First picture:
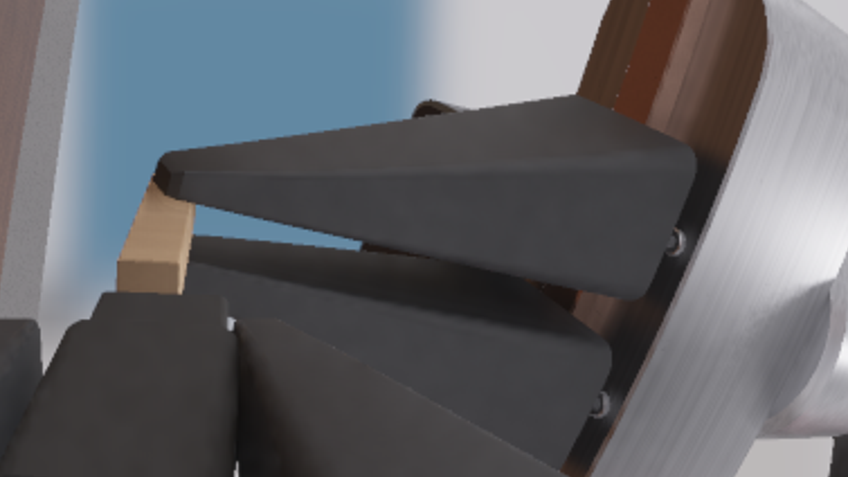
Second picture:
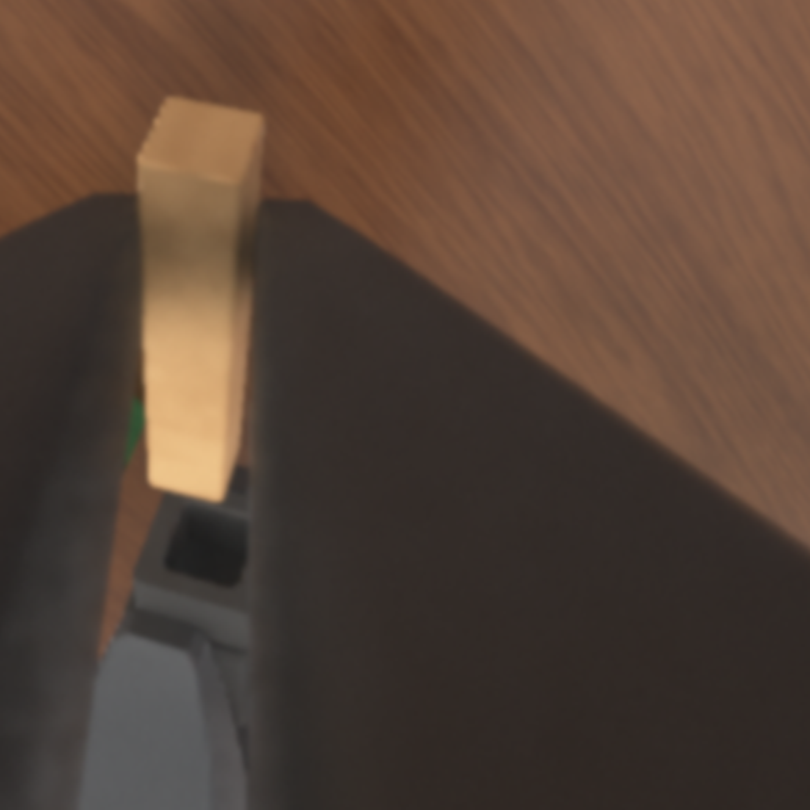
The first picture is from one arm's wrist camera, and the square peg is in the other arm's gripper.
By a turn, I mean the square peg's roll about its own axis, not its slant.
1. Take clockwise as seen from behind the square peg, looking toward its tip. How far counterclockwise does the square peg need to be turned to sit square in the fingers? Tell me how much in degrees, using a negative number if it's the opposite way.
13
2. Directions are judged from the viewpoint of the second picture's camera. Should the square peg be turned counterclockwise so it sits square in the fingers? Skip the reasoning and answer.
Yes
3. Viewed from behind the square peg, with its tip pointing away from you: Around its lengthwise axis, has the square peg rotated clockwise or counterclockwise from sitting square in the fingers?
Clockwise
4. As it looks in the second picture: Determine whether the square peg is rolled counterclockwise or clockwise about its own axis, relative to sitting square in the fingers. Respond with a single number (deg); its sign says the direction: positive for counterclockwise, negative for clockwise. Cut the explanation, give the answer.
-13
